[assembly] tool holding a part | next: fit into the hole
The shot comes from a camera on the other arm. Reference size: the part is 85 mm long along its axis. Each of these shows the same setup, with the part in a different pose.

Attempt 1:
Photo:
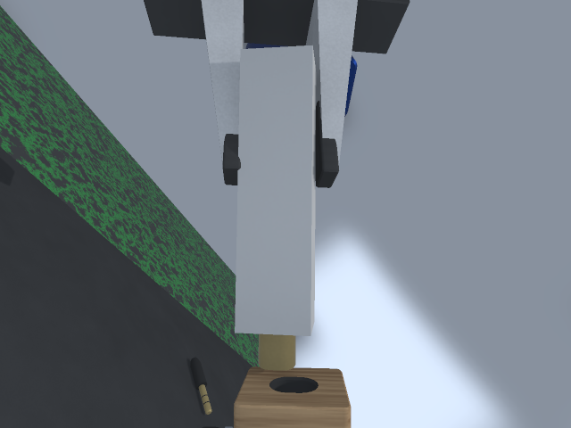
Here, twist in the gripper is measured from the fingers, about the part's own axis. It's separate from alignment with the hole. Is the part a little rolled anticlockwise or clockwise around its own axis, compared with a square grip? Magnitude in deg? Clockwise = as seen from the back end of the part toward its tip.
Clockwise, 14°
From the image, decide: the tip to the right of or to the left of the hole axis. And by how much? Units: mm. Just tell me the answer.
Left, 4 mm
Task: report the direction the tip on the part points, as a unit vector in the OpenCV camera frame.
[-0.01, 1.00, -0.06]

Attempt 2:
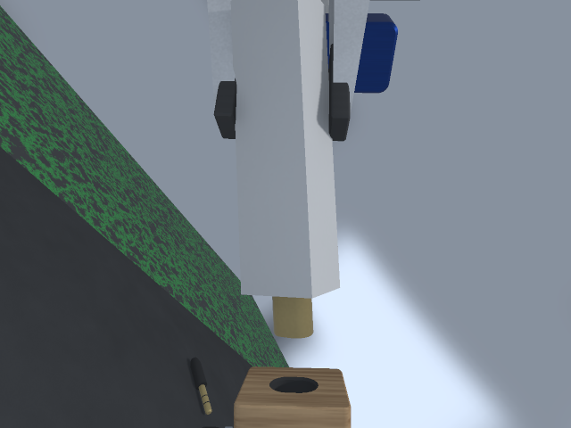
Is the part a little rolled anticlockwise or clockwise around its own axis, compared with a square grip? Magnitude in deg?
Clockwise, 28°
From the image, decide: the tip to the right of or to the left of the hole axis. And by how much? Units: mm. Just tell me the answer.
0 mm
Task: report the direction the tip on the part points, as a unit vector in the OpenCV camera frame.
[0.05, 1.00, -0.07]

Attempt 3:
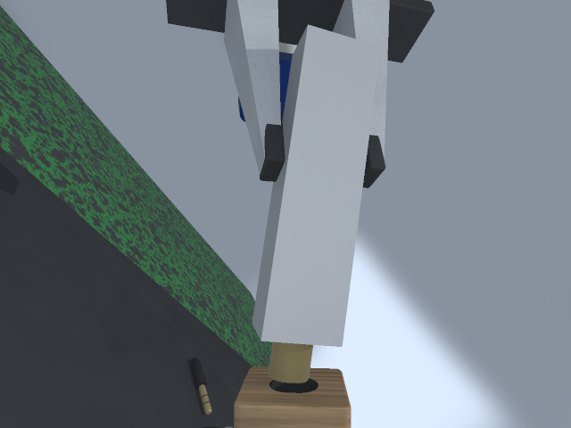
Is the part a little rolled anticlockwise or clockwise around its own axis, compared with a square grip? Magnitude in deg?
0°
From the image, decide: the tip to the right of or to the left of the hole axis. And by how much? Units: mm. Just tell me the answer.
Left, 1 mm
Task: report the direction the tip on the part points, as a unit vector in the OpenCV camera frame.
[-0.14, 0.99, -0.08]

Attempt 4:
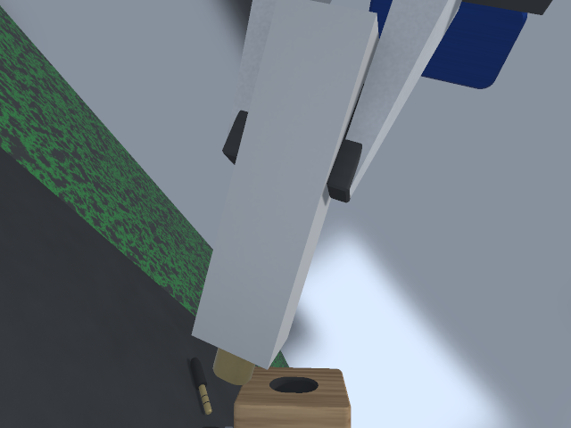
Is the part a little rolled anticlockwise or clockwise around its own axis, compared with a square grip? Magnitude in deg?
0°
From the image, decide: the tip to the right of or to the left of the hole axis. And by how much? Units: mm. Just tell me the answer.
Left, 15 mm
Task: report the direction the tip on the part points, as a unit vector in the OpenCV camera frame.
[-0.28, 0.94, 0.18]

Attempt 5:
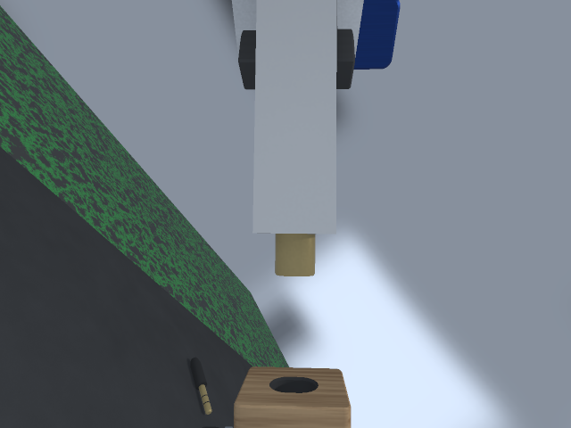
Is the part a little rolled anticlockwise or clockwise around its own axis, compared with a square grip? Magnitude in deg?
0°
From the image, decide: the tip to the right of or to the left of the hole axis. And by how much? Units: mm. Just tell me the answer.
0 mm
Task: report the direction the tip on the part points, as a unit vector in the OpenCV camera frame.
[-0.01, 1.00, -0.06]

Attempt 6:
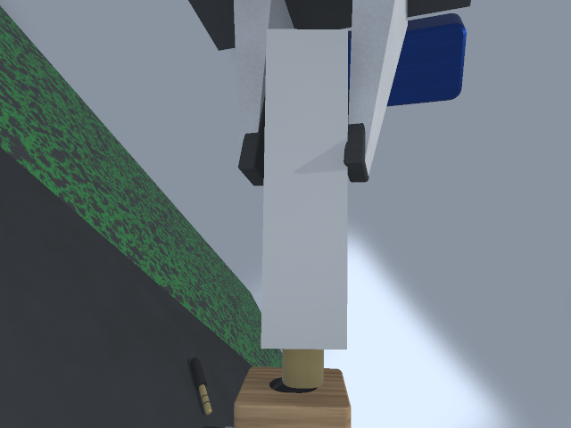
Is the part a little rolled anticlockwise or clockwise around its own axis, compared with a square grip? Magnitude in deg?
Anticlockwise, 18°
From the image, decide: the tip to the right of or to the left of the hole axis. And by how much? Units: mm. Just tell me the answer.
Right, 2 mm
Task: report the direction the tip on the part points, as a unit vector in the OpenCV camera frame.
[-0.01, 1.00, -0.06]

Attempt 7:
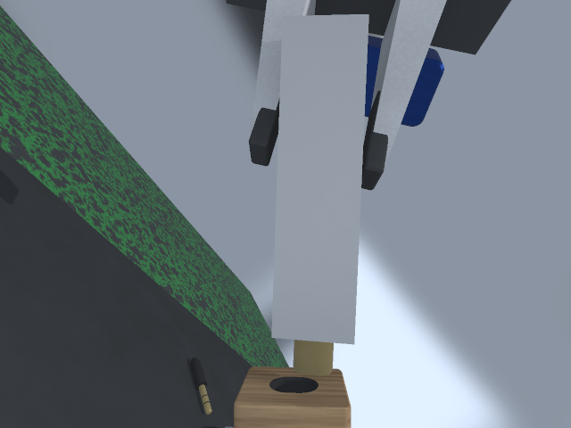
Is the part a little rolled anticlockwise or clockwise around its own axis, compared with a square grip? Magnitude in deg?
Clockwise, 3°
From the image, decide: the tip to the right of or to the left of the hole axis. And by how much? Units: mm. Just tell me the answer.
Right, 5 mm
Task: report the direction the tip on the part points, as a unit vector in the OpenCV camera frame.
[-0.04, 1.00, 0.04]

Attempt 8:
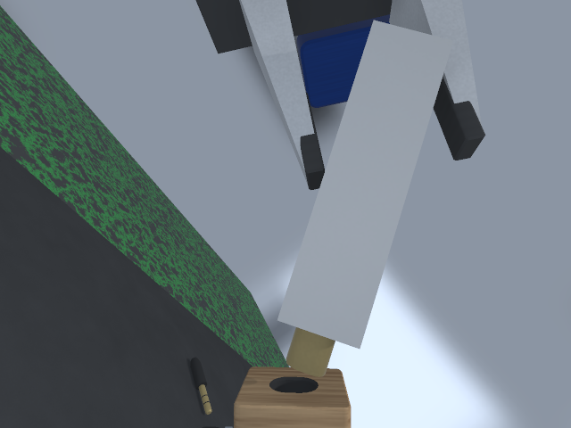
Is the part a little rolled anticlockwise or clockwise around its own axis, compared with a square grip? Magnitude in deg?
Anticlockwise, 1°
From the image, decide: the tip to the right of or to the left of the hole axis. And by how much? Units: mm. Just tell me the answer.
Right, 3 mm
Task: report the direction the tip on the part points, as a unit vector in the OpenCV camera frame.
[-0.31, 0.95, -0.06]
